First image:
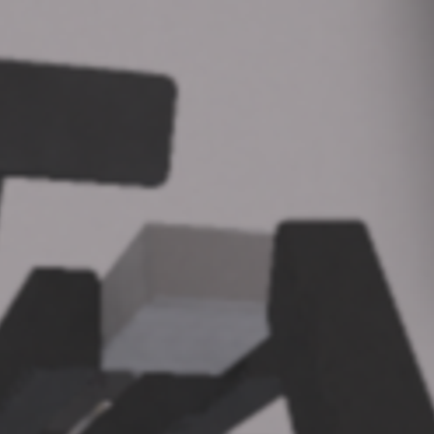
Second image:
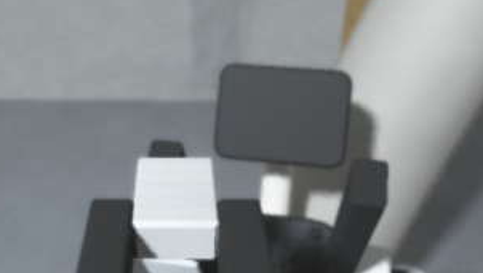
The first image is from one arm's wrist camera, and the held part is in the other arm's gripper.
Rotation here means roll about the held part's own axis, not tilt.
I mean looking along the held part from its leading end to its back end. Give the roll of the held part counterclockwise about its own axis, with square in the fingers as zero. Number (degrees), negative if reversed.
0
